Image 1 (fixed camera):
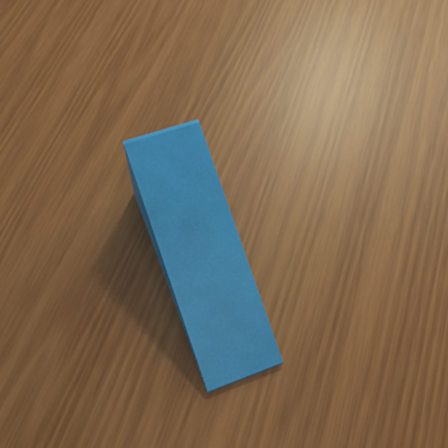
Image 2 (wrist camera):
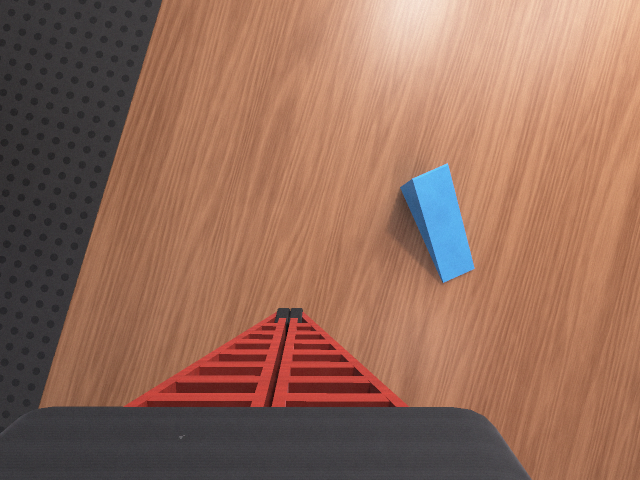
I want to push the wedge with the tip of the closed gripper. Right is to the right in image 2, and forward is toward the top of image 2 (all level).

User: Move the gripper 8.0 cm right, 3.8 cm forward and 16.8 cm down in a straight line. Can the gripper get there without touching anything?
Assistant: Yes
